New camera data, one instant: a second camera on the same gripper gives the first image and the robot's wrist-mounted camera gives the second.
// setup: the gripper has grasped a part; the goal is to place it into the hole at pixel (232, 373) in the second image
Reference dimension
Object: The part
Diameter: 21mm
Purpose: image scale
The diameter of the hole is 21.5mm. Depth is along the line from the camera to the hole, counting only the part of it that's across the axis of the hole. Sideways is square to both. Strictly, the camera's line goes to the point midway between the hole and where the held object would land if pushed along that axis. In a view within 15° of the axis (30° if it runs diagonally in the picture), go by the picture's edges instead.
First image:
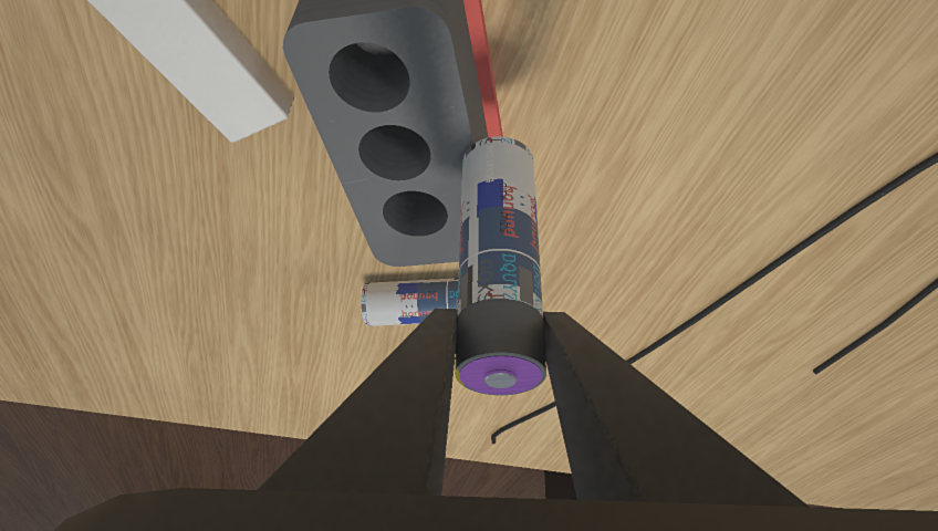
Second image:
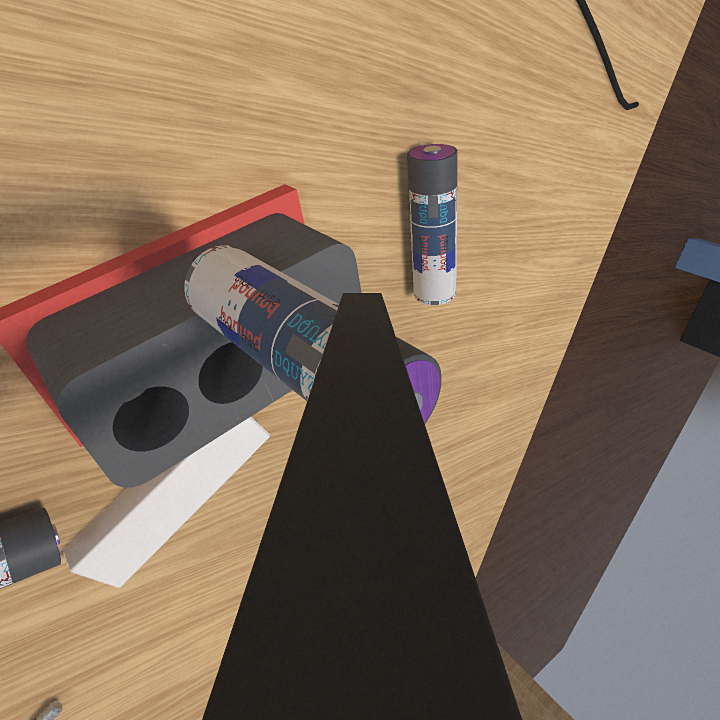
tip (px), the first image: (498, 162)
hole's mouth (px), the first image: (394, 153)
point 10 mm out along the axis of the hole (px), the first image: (391, 177)
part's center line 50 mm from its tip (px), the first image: (499, 303)
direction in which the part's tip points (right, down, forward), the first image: [0.01, -0.80, 0.60]
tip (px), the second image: (221, 283)
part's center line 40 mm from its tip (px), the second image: (308, 342)
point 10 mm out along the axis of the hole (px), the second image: (248, 388)
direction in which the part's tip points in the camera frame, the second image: [-0.66, -0.42, 0.63]
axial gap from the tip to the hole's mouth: 1.8 mm
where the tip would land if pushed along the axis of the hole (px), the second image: (218, 280)
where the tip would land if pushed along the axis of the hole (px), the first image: (498, 158)

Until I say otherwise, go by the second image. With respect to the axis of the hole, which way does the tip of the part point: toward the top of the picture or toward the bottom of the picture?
down

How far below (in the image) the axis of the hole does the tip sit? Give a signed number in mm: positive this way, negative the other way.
-17.1

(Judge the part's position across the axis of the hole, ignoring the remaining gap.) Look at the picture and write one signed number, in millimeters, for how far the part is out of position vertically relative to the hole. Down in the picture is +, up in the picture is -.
-17.1 mm

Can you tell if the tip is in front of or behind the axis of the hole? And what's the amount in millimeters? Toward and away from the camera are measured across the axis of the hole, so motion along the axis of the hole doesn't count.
in front, 25.6 mm
